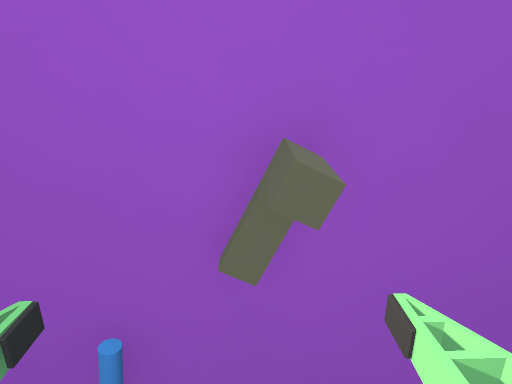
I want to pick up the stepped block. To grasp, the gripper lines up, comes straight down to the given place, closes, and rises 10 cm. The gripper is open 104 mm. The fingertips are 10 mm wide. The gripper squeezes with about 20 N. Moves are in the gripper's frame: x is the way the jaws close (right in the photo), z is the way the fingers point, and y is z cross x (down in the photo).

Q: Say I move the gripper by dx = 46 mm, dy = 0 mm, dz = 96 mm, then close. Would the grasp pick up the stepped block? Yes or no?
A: No

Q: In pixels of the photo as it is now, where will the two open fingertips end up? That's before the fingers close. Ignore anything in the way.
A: [217, 199] and [402, 197]
